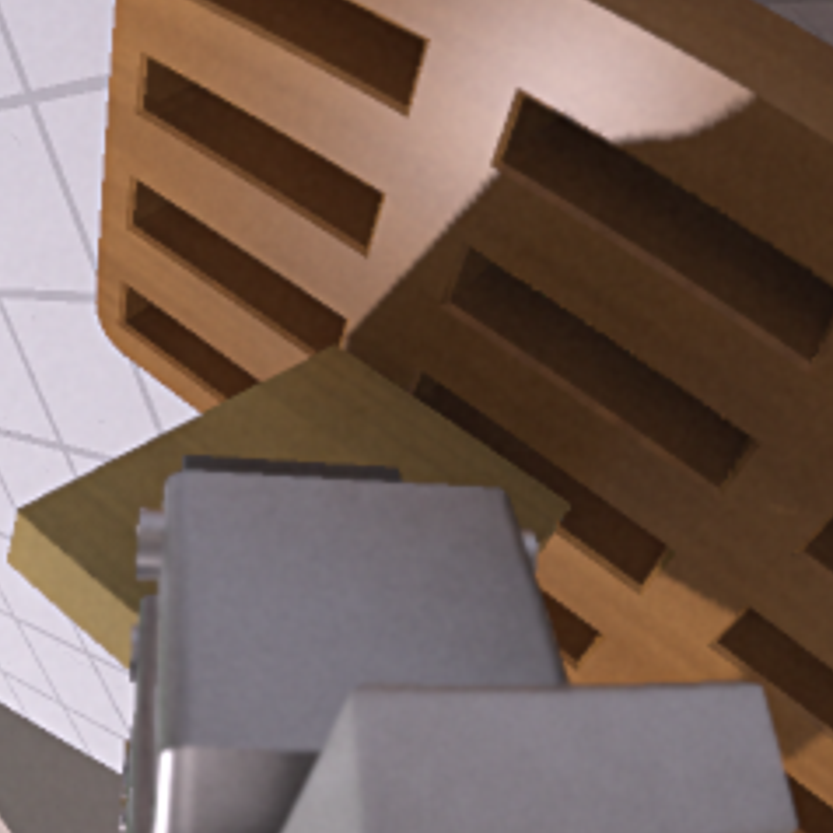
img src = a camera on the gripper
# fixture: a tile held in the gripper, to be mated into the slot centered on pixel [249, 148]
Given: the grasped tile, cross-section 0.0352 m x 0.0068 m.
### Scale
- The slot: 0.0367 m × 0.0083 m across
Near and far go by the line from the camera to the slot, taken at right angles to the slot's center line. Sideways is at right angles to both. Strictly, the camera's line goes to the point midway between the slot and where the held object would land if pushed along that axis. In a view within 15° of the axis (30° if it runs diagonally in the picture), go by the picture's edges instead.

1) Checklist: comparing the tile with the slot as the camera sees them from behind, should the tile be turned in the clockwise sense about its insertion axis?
Yes
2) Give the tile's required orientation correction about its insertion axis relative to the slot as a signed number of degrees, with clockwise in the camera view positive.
2°
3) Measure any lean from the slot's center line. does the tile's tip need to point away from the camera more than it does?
no
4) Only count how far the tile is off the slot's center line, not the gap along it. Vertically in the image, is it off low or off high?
Low
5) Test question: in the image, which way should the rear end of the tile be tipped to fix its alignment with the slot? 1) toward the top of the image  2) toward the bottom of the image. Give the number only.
2
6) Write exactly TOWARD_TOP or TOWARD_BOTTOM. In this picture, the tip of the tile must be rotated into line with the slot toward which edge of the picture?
TOWARD_TOP
